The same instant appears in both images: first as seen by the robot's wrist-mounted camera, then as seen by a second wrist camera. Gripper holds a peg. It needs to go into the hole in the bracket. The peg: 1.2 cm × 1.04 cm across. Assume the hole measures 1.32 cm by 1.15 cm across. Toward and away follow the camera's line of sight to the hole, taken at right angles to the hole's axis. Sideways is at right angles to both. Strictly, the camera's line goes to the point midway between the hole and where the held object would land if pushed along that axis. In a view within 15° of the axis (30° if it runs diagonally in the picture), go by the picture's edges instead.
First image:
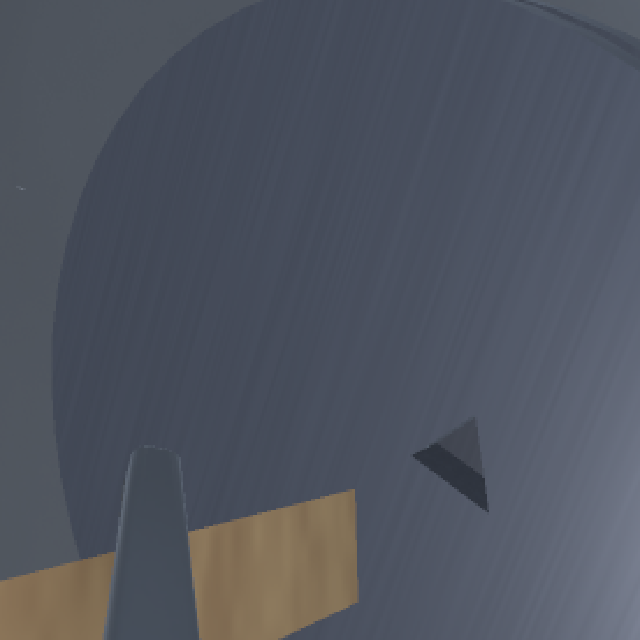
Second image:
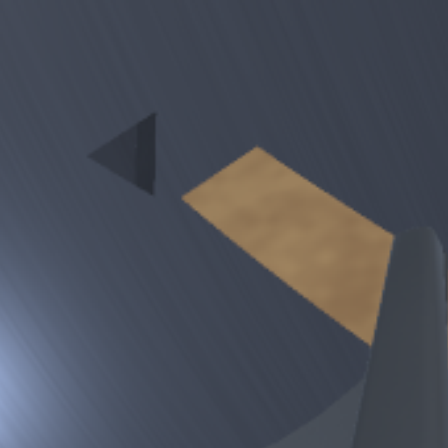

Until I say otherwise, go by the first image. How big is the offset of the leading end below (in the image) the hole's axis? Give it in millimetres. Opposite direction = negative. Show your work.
Leading end at (330, 541), hole at (457, 461)
Gap along the axis ≈ 29.3 mm
Pushed straight in, it lands at (457, 467)
Its miss has a component of 5.5 px toward the bottom of the picture
Scale that way ≈ 7.83 px/mm
Offset = 5.5 / 7.83 = 0.7 mm
Final answer: 0.7

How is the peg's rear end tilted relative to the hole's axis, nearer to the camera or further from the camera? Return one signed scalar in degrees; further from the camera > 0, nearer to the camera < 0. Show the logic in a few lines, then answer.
If it were straight, the peg would be seen about 44° from end-on
It's seen about 30° from end-on
Its rear end leans 44 - 30 = 14° nearer to the camera, so its leading end points further from the camera
Final answer: -14

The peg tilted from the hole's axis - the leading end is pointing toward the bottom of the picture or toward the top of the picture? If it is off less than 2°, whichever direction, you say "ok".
Down
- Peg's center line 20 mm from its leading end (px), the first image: (235, 573)
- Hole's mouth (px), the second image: (132, 155)
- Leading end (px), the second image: (227, 192)
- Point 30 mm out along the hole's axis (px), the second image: (234, 198)
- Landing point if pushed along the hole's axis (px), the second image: (128, 150)

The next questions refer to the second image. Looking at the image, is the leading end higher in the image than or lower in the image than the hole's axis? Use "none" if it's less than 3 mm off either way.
none
